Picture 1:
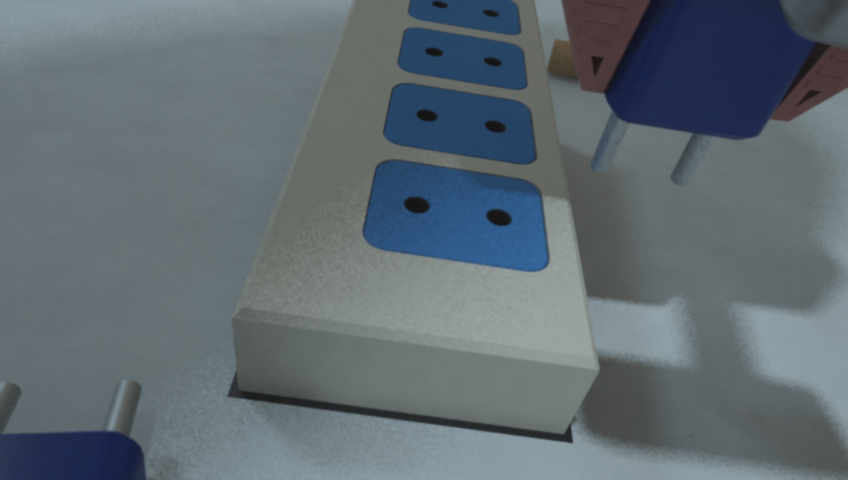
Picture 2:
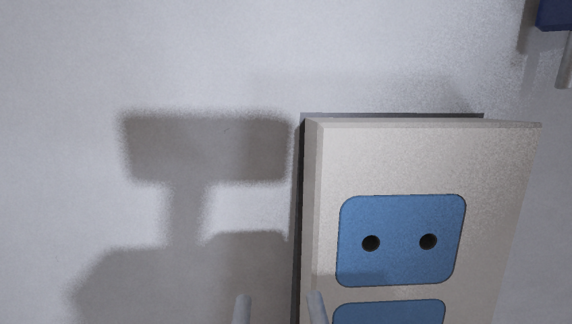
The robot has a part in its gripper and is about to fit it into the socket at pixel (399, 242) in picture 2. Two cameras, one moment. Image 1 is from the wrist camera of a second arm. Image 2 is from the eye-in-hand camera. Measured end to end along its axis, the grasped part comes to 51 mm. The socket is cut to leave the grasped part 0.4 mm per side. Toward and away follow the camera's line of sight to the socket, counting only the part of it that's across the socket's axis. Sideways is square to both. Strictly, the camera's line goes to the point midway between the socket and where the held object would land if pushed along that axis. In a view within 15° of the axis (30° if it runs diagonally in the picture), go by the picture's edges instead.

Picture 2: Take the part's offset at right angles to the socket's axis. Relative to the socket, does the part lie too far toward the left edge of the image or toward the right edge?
It lies too far toward the left edge.

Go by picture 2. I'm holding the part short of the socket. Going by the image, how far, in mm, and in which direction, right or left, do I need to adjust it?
39.0 mm, right

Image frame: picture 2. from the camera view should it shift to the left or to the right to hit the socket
to the right
